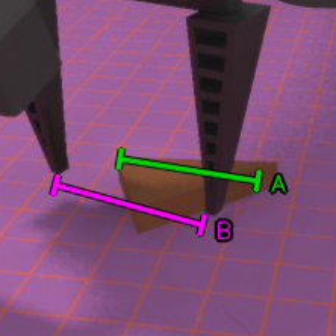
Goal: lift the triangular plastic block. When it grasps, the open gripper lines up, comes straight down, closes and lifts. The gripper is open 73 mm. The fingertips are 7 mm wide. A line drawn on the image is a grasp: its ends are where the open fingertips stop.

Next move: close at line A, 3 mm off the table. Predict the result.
A finger hits the triangular plastic block on the way in.
